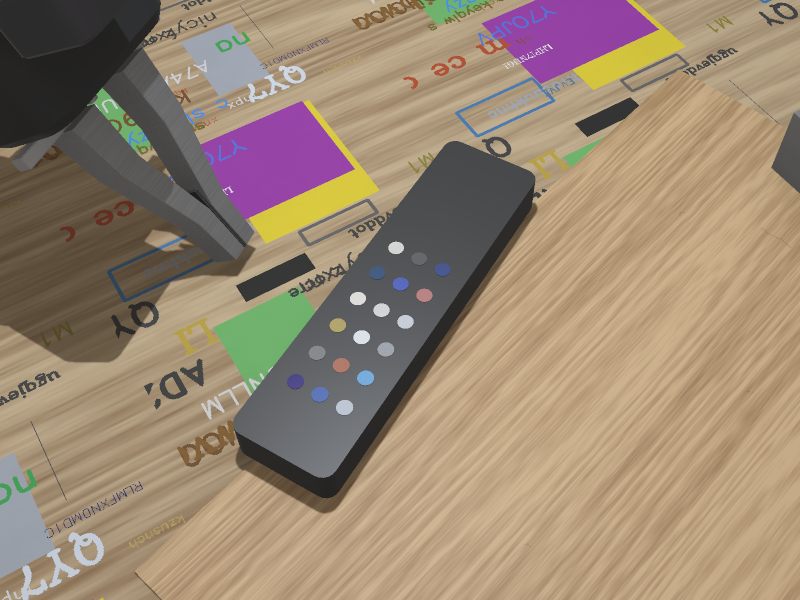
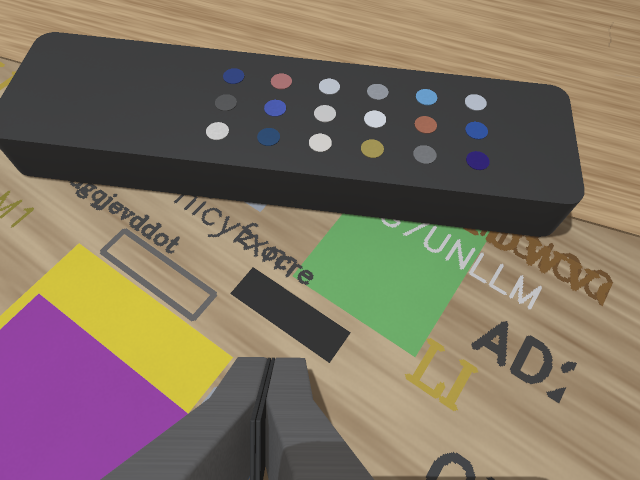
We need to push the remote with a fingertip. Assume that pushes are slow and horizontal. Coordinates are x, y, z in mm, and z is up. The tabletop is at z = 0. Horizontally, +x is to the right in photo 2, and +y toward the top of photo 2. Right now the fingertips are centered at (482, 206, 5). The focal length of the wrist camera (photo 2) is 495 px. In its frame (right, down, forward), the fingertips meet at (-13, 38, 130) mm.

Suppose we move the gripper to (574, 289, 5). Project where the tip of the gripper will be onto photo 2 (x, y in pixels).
(549, 145)

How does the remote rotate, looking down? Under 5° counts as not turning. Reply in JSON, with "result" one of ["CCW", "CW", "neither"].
{"result": "CCW"}

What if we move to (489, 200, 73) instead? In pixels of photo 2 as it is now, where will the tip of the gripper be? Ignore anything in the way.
(284, 321)
